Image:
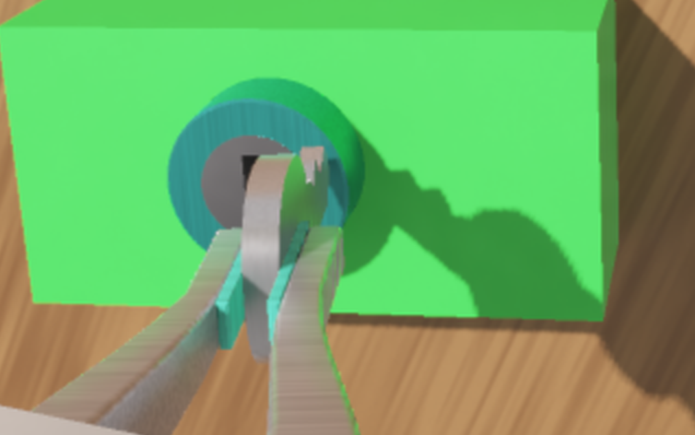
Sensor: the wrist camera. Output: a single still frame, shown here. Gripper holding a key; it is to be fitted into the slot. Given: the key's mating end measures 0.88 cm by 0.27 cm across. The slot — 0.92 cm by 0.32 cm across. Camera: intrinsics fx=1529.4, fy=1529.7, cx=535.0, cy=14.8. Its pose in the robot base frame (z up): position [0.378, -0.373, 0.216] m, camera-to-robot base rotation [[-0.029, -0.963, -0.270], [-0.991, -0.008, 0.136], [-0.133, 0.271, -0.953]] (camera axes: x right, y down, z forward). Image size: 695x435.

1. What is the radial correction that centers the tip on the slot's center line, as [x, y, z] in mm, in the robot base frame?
[-4.7, 9.4, 0.0]

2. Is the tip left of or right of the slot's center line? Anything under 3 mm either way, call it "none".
right

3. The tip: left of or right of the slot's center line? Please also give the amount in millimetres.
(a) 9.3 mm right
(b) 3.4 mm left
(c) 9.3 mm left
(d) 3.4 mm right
a

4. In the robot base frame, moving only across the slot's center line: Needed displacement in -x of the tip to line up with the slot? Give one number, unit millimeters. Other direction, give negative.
4.7

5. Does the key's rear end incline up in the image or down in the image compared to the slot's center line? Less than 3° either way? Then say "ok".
ok

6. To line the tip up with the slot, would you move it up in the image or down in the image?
down
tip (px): (317, 164)
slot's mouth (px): (256, 188)
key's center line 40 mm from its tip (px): (263, 299)
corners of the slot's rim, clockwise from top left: (241, 155), (265, 155), (270, 221), (247, 220)
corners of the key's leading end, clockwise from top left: (306, 155), (327, 154), (329, 174), (307, 175)
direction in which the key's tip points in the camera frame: [0.00, -0.25, 0.97]
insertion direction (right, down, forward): [0.13, -0.27, 0.95]
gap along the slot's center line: 3.0 mm
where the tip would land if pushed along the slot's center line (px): (323, 156)
